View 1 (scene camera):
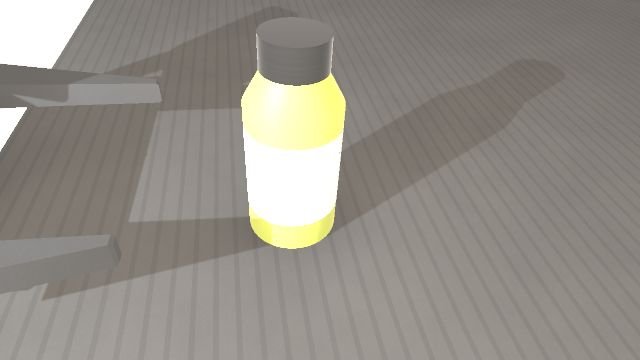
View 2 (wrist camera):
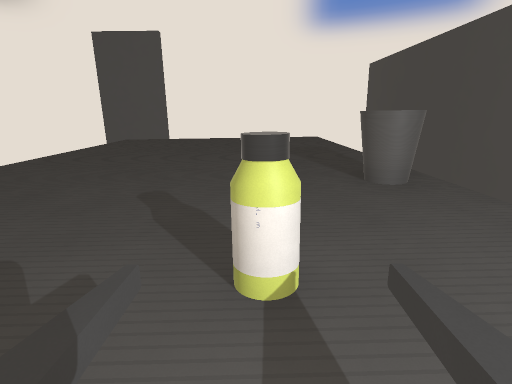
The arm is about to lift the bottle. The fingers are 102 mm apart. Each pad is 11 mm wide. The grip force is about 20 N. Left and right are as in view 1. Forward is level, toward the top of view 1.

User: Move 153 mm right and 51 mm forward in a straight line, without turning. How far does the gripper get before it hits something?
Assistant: About 127 mm
